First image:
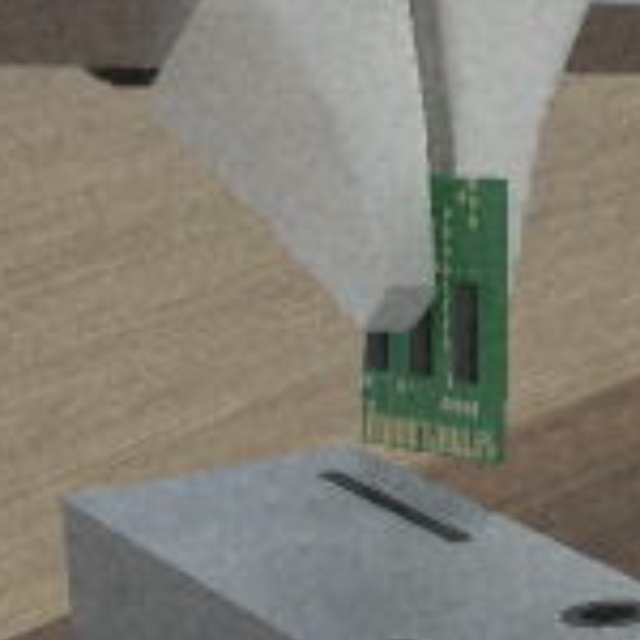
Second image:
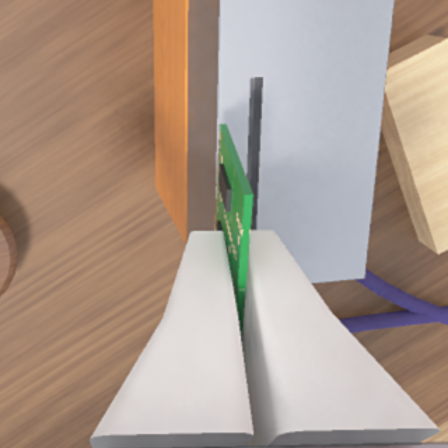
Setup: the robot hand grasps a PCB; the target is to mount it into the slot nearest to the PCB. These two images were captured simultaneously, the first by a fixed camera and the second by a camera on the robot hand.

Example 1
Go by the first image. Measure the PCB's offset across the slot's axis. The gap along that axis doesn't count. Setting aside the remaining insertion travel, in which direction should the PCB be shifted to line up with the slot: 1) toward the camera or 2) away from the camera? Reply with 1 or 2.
1
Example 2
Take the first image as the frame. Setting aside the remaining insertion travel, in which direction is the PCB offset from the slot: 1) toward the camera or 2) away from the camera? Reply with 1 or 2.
2
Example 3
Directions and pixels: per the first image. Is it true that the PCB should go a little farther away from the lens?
No
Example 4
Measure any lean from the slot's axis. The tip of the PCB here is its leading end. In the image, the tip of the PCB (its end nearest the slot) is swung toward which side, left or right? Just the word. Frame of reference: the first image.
left
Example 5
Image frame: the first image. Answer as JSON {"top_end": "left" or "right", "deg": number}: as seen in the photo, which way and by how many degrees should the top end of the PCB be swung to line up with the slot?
{"top_end": "left", "deg": 5}
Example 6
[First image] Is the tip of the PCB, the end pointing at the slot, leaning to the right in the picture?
No
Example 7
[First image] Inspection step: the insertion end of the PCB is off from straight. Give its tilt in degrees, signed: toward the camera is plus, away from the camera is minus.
9°
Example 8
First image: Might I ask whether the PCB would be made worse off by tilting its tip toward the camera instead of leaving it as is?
Yes
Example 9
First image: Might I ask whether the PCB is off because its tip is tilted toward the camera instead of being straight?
Yes
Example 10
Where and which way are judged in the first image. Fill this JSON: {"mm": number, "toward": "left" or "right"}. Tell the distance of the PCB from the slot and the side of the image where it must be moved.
{"mm": 5.5, "toward": "left"}
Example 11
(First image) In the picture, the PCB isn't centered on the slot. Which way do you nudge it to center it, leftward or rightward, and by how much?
Leftward, 5.5 mm
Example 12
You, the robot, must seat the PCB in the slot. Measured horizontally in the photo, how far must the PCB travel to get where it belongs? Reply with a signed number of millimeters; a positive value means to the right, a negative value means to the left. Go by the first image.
-5.5 mm
